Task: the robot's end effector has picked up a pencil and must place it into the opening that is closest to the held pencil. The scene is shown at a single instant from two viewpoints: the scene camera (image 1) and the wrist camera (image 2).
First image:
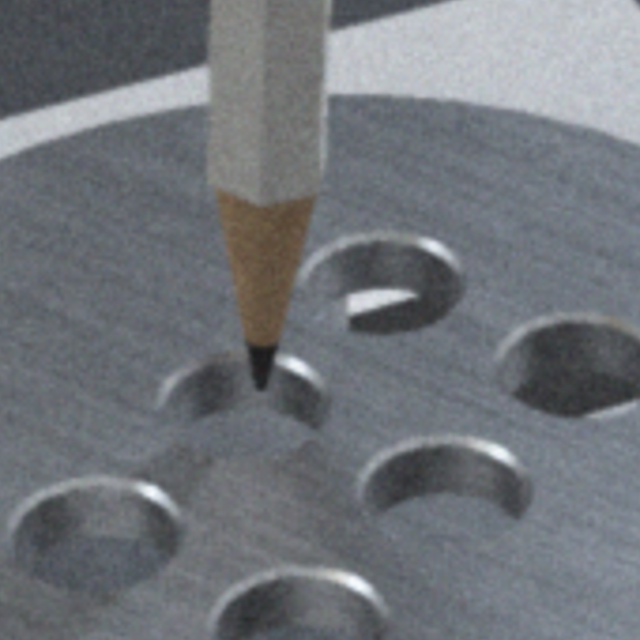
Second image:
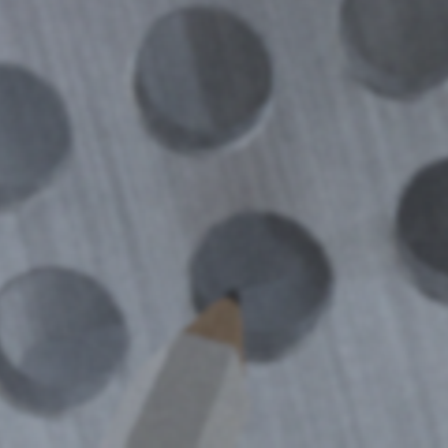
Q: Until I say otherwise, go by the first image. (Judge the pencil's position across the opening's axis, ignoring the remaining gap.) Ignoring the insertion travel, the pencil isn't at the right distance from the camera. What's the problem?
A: It's too far from the camera.
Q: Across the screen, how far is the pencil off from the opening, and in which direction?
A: 1.3 mm to the right
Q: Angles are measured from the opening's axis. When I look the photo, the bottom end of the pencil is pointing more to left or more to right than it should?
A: left
